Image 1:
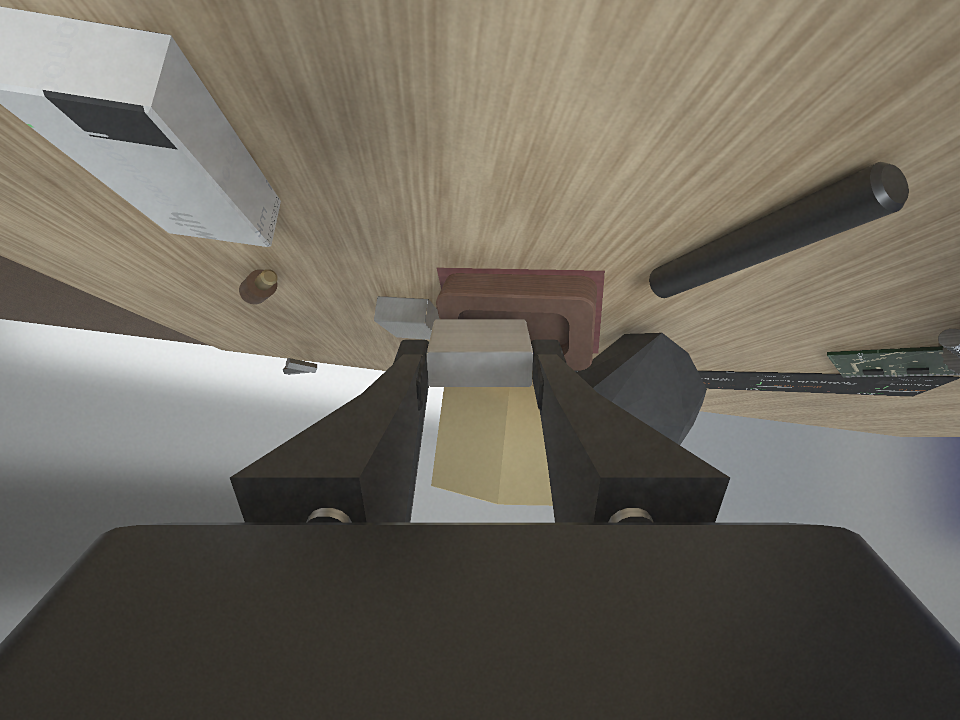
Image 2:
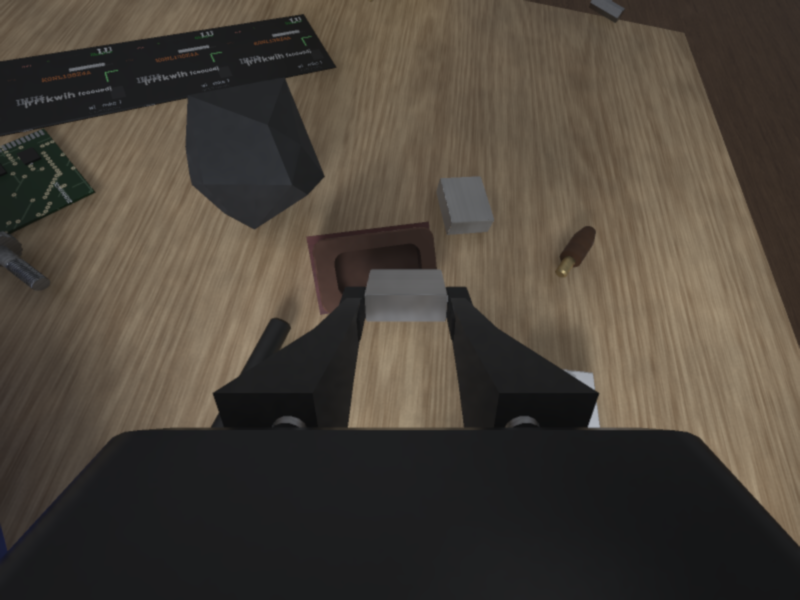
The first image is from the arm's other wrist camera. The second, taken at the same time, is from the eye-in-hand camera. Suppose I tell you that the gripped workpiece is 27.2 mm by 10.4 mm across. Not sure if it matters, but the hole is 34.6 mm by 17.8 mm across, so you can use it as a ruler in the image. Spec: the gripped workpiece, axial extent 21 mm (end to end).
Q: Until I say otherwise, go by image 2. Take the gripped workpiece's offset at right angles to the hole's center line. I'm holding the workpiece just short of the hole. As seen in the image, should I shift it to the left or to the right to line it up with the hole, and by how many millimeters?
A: To the left, 9.0 mm
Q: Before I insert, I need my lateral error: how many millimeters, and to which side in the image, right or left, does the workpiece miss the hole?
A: 9.0 mm, right
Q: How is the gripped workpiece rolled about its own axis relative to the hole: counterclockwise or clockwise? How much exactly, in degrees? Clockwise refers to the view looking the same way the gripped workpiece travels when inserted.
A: clockwise, 5°
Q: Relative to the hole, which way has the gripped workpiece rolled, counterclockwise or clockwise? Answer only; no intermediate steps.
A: clockwise
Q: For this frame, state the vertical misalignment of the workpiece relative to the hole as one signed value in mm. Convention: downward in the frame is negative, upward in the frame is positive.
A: -3.9 mm
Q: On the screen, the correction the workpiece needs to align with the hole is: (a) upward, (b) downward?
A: (a) upward
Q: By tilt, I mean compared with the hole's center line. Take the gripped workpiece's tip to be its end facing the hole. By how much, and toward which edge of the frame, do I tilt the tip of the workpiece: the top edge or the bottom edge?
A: 17° toward the bottom edge
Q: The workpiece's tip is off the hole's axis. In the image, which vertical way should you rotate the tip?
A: Down
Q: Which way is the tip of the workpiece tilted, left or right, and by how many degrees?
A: Right, 12 degrees
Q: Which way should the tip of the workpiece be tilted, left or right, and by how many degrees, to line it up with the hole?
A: Left, 12 degrees
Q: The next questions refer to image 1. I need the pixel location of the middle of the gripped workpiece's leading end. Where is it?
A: (479, 335)
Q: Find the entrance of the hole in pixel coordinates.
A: (512, 334)
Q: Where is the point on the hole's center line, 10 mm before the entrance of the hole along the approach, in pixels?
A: (507, 355)
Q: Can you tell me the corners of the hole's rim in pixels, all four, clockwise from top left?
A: (455, 309), (569, 313), (568, 358), (463, 351)
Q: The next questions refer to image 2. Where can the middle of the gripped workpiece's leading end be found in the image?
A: (405, 281)
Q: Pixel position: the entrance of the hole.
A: (380, 270)
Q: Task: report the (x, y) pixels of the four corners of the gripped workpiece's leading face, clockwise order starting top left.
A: (370, 269), (441, 269), (440, 293), (371, 293)
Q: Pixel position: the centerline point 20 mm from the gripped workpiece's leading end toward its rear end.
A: (405, 306)
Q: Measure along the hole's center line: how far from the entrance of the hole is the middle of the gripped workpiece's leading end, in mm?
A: 7.2 mm
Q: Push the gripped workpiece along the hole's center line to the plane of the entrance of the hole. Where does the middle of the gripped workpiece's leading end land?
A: (402, 279)
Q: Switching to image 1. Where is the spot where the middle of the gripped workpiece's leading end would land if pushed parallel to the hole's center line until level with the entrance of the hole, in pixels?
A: (485, 320)
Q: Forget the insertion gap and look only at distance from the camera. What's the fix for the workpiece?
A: Move it away from the camera.
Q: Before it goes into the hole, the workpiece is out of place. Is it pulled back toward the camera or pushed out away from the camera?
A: Pulled back
